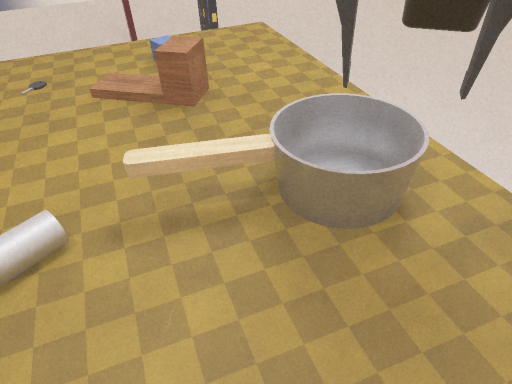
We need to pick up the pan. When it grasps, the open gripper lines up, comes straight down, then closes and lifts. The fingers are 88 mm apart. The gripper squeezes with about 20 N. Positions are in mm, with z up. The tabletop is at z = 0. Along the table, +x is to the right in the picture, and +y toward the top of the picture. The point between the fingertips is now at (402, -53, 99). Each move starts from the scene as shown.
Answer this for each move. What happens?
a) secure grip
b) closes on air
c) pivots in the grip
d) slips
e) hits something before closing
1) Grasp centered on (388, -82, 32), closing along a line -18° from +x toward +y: c
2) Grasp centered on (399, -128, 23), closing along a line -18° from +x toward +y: e
